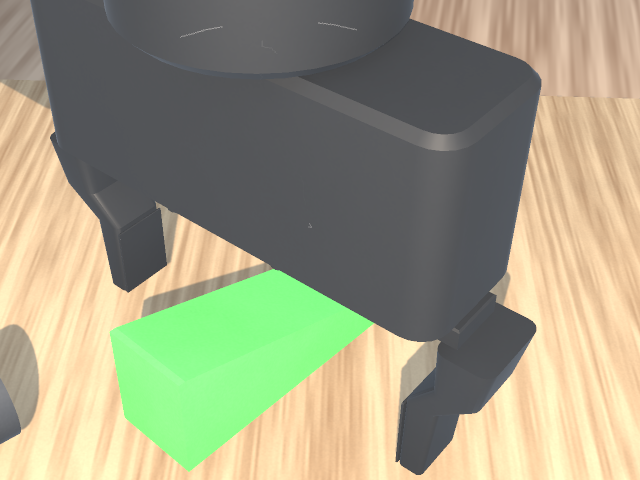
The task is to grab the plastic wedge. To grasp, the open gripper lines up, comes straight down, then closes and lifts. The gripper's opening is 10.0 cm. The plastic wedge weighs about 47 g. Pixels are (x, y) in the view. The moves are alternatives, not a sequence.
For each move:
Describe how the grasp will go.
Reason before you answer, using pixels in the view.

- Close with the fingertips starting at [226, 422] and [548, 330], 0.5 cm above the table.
Way in: a finger hits the plastic wedge at [198, 377].
Answer: A finger hits the plastic wedge on the way in.

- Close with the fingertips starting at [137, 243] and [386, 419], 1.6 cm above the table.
Way in: clear.
The fingers overlap it by 0.9 cm from their tips.
Width at the pads: 2.6 cm
Once gripped, the pads press on it head-on.
Weight: about 47 g
Center of mass: [255, 339], 0.0 cm horizontally from the middle of where it's gripped
The pads can hold that.
Answer: It's held firmly, and lifts cleanly.
